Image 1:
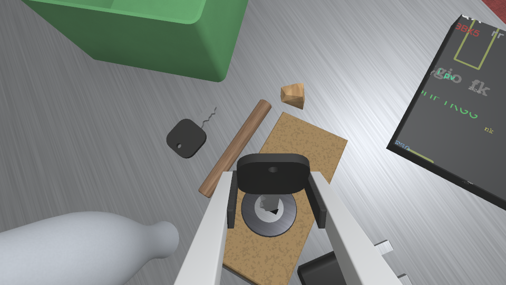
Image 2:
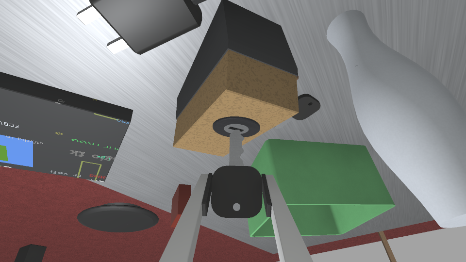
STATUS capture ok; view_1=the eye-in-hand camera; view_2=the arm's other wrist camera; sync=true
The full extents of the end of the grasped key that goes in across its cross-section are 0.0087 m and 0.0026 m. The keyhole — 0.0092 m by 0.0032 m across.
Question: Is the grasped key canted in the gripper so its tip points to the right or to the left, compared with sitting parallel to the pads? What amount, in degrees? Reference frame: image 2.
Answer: 0 degrees
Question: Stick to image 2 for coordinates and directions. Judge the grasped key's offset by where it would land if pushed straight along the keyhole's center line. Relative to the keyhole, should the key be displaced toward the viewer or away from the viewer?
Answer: Away from the viewer
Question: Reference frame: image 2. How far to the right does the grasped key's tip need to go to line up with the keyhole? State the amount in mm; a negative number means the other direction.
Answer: -1
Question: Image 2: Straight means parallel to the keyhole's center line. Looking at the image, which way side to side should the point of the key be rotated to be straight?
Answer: Right
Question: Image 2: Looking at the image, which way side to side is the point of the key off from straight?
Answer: Left
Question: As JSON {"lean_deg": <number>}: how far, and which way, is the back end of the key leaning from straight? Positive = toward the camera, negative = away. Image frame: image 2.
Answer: {"lean_deg": -6}
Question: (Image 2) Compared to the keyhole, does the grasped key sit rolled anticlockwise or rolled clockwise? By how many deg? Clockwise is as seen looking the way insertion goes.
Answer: Anticlockwise, 28 degrees
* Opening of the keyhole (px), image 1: (269, 207)
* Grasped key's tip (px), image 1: (268, 208)
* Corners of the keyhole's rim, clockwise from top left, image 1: (262, 200), (278, 209), (276, 214), (259, 205)
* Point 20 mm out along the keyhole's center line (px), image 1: (272, 195)
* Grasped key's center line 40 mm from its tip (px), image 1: (273, 169)
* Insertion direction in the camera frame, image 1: [-0.03, 0.48, 0.88]
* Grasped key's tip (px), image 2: (237, 130)
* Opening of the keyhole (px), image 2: (236, 129)
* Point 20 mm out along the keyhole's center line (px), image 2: (234, 161)
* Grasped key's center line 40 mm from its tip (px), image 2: (236, 201)
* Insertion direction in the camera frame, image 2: [0.04, -0.92, 0.40]
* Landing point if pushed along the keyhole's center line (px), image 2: (237, 128)
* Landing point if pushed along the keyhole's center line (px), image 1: (267, 209)
